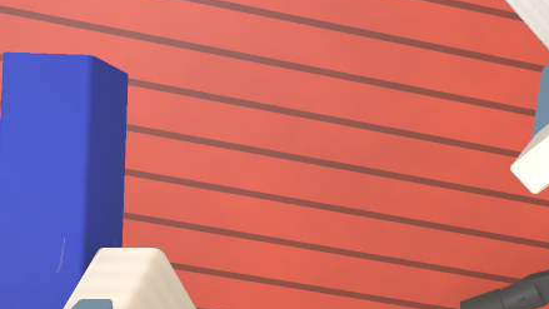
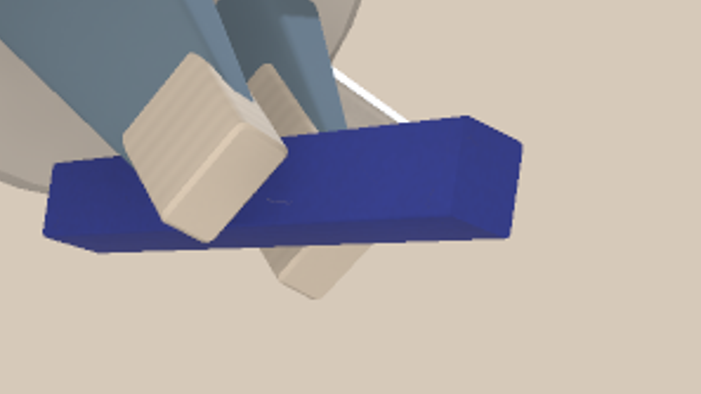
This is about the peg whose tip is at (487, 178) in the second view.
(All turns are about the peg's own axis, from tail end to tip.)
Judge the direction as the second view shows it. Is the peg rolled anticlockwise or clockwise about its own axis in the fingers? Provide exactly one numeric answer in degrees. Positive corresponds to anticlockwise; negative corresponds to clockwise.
8
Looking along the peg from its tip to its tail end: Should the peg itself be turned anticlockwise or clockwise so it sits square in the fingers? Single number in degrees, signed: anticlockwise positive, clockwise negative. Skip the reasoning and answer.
-8
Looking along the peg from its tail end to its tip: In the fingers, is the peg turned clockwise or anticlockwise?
clockwise
